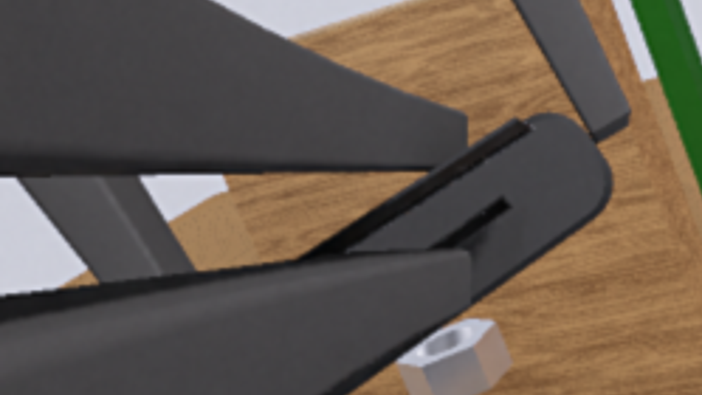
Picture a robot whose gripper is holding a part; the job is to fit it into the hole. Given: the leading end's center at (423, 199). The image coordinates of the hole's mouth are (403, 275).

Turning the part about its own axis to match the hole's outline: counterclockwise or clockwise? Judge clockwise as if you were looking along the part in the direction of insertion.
Counterclockwise
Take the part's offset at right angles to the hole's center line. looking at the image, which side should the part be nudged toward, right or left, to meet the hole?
left
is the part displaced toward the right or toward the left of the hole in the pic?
toward the right
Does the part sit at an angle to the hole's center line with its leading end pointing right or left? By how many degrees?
0 degrees
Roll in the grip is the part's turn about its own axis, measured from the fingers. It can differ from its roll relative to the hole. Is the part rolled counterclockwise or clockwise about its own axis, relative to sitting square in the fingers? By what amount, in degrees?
Counterclockwise, 32 degrees
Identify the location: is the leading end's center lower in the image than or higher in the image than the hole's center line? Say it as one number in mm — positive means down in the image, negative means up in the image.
-9
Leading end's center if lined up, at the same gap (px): (385, 283)
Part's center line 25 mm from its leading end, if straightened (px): (385, 203)
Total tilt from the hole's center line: 0 degrees
